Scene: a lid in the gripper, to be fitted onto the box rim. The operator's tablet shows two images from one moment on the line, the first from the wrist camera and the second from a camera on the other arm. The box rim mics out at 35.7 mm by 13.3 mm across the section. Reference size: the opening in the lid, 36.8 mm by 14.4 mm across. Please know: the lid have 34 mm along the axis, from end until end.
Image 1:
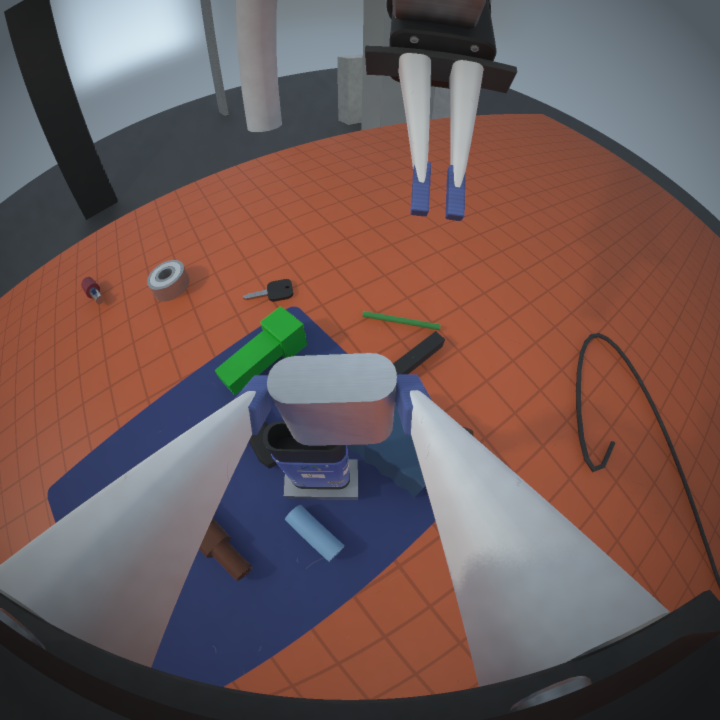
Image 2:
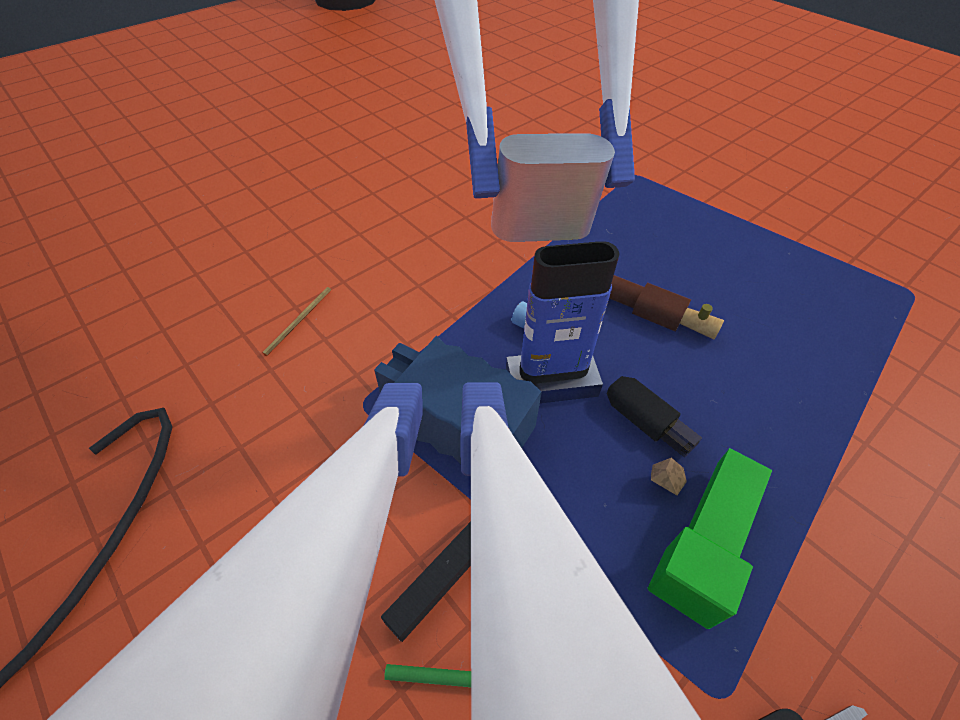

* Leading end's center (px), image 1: (341, 424)
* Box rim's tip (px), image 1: (303, 436)
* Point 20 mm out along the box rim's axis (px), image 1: (295, 418)
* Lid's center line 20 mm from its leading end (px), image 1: (335, 399)
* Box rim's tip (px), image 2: (577, 253)
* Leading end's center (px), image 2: (540, 226)
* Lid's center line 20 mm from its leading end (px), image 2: (550, 182)
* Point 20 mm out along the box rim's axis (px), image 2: (585, 213)
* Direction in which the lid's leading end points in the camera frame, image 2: [-0.07, 0.57, 0.82]
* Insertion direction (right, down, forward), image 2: [-0.01, 0.61, 0.79]
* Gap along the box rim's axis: 15.4 mm
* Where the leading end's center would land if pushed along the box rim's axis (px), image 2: (537, 256)
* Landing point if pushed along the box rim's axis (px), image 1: (342, 437)

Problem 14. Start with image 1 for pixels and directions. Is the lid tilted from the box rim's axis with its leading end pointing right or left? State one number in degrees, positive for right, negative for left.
2

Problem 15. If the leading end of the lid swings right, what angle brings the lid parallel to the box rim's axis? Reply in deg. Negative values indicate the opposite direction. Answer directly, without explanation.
-2

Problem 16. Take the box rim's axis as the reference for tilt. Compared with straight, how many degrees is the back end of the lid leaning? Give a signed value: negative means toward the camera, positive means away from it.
+4°

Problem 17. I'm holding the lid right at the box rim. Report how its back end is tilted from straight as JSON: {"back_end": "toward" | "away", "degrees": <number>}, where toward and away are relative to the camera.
{"back_end": "away", "degrees": 4}

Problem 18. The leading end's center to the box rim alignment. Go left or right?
Left

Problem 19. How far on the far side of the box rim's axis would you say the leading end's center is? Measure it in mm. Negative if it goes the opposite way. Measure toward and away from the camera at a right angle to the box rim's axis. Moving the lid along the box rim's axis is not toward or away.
-4.9

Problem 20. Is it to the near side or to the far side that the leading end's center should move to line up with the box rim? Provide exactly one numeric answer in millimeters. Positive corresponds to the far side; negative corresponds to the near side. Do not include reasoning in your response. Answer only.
4.9
